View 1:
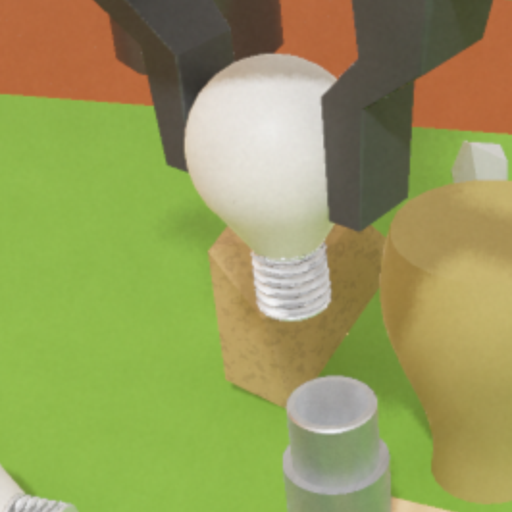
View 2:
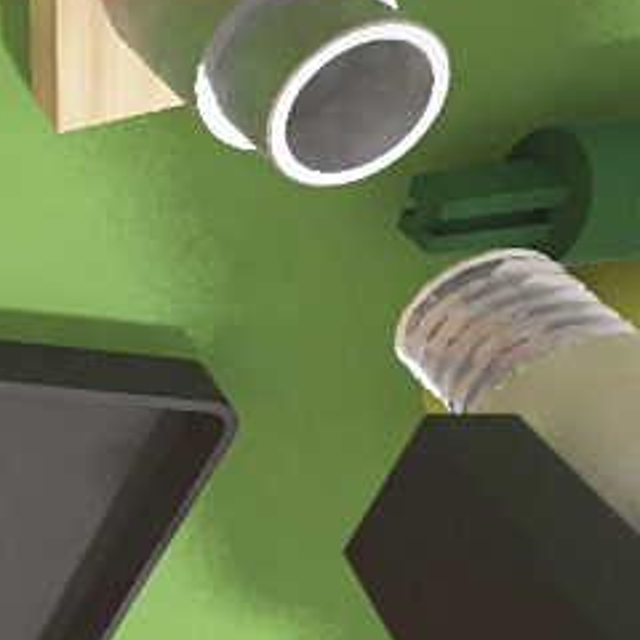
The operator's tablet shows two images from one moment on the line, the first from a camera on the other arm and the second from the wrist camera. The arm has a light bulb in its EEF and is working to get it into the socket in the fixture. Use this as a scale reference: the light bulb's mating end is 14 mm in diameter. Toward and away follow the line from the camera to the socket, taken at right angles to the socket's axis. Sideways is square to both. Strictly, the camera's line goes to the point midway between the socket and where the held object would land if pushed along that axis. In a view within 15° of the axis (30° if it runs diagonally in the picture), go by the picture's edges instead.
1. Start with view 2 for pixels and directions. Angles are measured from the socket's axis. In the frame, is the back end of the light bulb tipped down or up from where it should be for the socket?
down
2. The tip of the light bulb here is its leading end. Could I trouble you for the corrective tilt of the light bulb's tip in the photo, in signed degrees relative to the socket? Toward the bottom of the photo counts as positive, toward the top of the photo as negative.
+2°
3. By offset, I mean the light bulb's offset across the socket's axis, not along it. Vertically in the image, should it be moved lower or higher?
Higher
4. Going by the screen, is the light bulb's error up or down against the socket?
The error is down on the screen.
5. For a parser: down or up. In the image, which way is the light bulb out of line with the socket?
down
